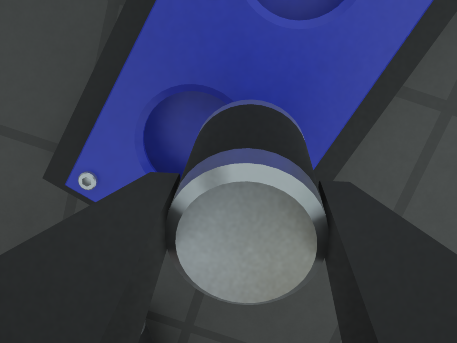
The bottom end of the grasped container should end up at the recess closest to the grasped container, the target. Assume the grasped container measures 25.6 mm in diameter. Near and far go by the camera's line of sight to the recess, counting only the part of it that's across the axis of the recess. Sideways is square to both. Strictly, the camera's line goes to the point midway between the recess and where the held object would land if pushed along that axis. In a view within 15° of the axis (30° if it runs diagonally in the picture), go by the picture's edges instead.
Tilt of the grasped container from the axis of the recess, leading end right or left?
Left
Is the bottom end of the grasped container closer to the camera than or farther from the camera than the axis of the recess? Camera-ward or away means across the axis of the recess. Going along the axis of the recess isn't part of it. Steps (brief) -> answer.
Leading end at (250, 150), recess at (192, 144)
Gap along the axis ≈ 14.3 mm
Pushed straight in, it lands at (252, 135)
Its miss has a component of 30.4 px closer to the camera
Scale that way ≈ 3.6 px/mm
Offset = 30.4 / 3.6 = 8.4 mm
=> Closer
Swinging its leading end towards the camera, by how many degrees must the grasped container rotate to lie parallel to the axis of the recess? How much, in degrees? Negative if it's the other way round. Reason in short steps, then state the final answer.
If it were straight, the grasped container would be seen about 16° from end-on
It's seen about 20° from end-on
Its back end leans 20 - 16 = 4° farther from the camera, so its leading end points closer to the camera
=> -4
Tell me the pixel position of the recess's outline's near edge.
(211, 95)
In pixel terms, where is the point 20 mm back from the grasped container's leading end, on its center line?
(248, 186)
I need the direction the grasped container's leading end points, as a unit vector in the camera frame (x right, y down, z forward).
[0.07, -0.39, 0.92]
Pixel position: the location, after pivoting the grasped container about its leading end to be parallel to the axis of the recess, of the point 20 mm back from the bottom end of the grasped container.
(245, 179)
